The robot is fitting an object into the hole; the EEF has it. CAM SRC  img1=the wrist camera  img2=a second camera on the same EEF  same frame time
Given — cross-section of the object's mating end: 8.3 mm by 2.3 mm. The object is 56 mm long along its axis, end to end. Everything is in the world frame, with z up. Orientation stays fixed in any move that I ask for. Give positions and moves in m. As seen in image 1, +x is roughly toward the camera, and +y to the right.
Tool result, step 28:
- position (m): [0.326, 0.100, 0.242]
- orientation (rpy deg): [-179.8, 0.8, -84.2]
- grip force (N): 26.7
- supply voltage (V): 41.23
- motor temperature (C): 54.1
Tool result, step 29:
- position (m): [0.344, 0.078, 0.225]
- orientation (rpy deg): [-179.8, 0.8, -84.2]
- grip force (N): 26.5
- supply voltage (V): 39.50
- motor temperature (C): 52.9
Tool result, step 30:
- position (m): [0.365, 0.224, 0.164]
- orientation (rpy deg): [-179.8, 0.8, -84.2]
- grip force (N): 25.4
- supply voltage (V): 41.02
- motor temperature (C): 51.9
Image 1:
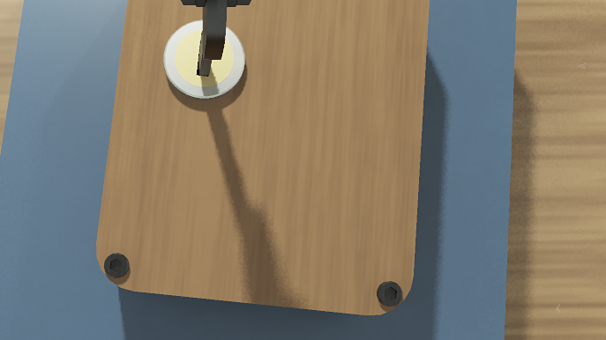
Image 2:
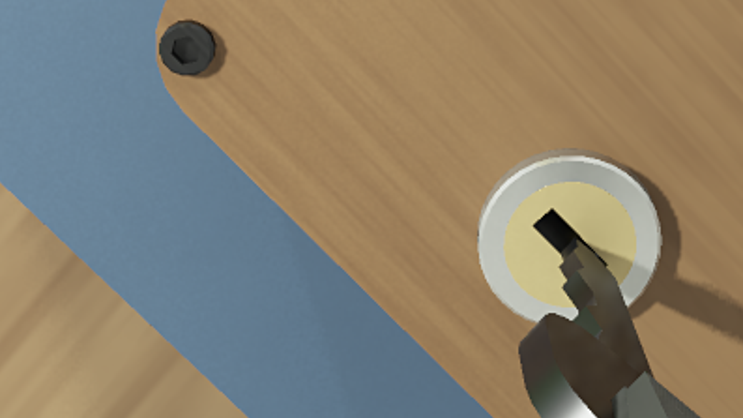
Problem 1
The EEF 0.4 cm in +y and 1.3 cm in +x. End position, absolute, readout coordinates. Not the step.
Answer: [0.378, 0.228, 0.164]

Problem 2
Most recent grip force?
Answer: 25.4 N

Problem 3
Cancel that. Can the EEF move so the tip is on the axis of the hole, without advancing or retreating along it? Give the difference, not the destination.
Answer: [-0.001, 0.000, 0.000]

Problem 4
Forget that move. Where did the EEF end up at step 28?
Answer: [0.326, 0.100, 0.242]
